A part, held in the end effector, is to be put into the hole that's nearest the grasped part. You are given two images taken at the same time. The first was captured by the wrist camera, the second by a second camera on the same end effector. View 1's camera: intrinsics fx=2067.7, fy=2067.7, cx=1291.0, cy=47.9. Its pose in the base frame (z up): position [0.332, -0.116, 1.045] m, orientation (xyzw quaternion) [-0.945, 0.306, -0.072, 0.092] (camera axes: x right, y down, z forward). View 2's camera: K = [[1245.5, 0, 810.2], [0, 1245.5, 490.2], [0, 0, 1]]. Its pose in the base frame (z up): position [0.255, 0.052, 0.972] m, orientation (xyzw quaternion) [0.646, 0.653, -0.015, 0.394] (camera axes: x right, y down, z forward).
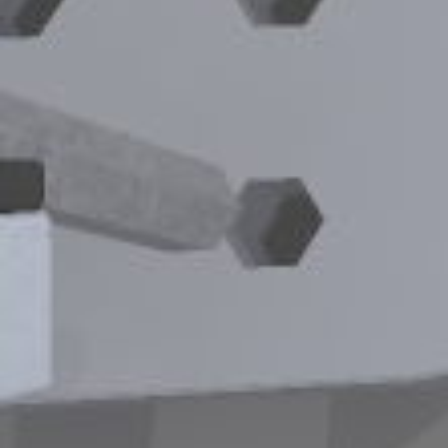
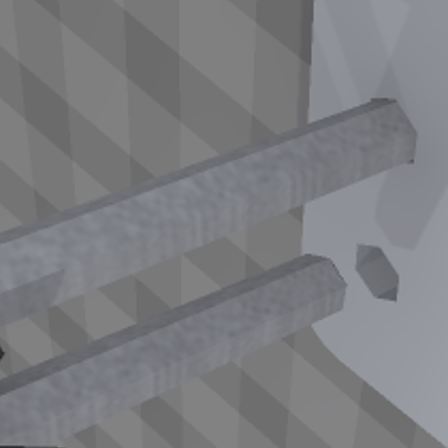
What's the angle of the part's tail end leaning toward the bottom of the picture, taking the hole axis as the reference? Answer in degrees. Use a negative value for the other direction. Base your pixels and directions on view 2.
-1.2
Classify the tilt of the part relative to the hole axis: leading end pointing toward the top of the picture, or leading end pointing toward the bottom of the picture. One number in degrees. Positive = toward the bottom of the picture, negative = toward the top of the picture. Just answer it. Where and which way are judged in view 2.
1.2
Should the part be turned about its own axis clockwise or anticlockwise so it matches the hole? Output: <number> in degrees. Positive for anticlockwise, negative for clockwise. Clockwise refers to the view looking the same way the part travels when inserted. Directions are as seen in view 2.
2.7
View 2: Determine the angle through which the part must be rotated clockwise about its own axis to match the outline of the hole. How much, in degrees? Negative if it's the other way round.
-2.7
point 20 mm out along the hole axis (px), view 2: (219, 347)
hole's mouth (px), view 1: (271, 222)
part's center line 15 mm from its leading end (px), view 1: (80, 175)
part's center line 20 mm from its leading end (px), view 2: (156, 355)
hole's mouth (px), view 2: (377, 272)
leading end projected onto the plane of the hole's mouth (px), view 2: (379, 256)
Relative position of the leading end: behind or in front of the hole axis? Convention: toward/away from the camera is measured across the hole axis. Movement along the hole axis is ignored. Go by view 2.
in front
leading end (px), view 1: (196, 210)
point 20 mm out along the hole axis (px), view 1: (143, 179)
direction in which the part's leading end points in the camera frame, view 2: [0.52, -0.47, 0.72]
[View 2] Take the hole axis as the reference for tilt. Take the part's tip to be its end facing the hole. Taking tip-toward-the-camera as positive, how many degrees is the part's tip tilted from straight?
-1.8 degrees
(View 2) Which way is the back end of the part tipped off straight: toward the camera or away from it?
The back end is tipped toward the camera.
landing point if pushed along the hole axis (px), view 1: (237, 223)
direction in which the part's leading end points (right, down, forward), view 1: [-0.04, 0.22, 0.97]
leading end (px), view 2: (328, 280)
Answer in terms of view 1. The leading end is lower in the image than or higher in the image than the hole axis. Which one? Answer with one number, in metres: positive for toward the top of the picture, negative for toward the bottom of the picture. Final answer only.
-0.001
